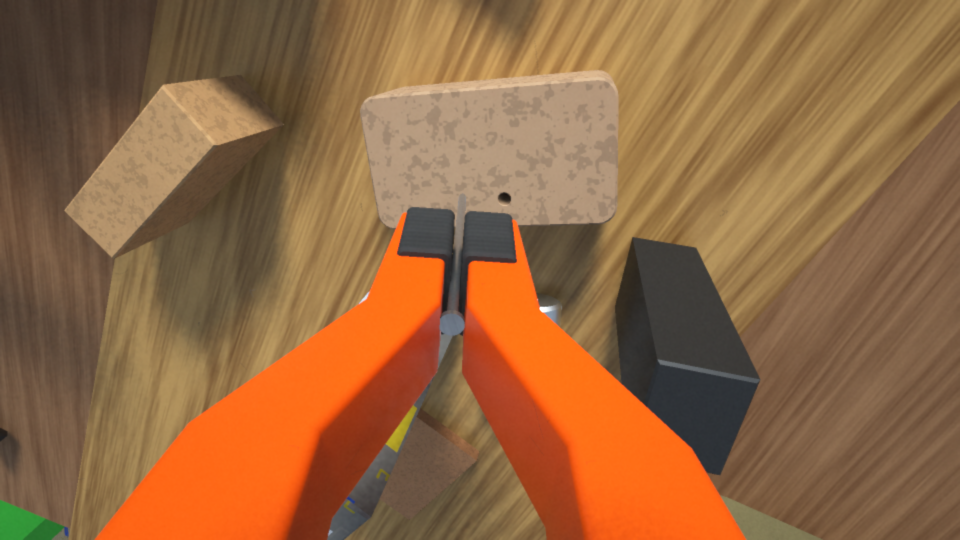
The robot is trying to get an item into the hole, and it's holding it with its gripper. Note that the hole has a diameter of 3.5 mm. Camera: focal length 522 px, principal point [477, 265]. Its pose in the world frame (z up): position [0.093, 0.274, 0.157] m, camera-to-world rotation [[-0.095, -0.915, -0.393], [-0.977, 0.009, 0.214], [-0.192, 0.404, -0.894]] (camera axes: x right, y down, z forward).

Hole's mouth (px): [504, 199]

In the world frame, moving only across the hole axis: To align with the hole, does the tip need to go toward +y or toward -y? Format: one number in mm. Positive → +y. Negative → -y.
-9.0
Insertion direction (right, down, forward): [0.19, -0.40, 0.89]

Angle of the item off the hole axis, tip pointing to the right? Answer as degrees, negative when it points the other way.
-11

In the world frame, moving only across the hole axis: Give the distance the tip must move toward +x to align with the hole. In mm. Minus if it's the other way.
-4.4

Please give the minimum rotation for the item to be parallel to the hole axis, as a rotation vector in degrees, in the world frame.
[-10, 5, 0]
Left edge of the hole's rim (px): [498, 198]

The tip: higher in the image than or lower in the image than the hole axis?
Higher
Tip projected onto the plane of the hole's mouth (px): [469, 184]

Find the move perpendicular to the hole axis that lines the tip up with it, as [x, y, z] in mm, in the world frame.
[-4.4, -9.0, 0.0]
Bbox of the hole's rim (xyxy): [498, 192, 510, 205]
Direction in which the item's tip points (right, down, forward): [0.00, -0.48, 0.88]

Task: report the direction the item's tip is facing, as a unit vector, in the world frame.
[0.09, 0.18, -0.98]

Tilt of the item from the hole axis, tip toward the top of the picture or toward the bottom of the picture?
Up

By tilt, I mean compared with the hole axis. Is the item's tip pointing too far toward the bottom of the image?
No
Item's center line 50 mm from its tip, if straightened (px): [396, 278]
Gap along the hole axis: 8.7 mm
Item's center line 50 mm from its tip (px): [453, 299]
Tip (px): [462, 193]
